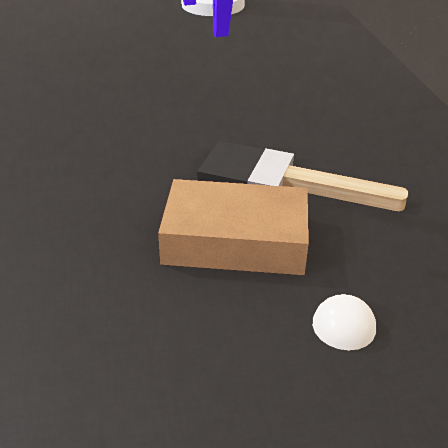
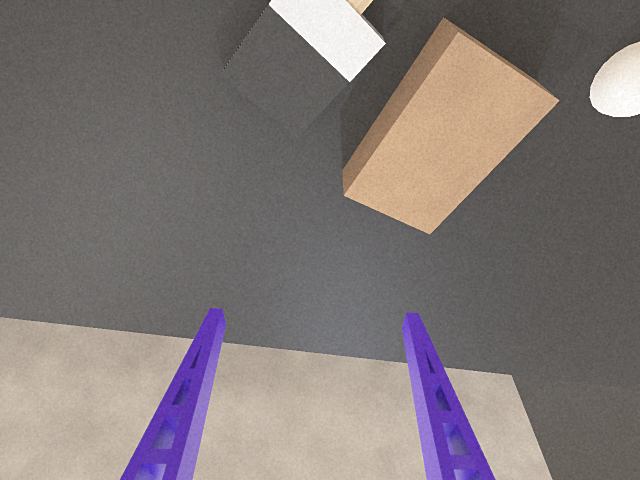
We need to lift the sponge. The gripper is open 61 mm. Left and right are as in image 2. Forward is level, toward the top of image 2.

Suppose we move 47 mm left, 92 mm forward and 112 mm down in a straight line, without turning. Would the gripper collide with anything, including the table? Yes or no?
No
